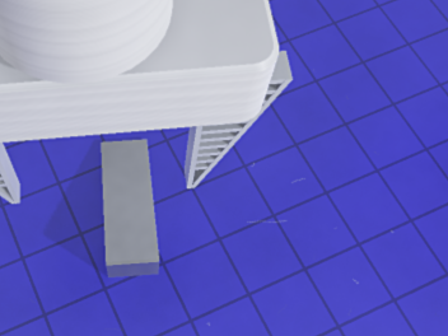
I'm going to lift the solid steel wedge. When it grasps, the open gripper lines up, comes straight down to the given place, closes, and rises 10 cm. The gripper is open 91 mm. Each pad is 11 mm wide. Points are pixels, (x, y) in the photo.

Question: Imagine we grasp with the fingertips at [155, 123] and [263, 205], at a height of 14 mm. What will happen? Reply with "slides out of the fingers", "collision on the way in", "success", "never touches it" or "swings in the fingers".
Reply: never touches it
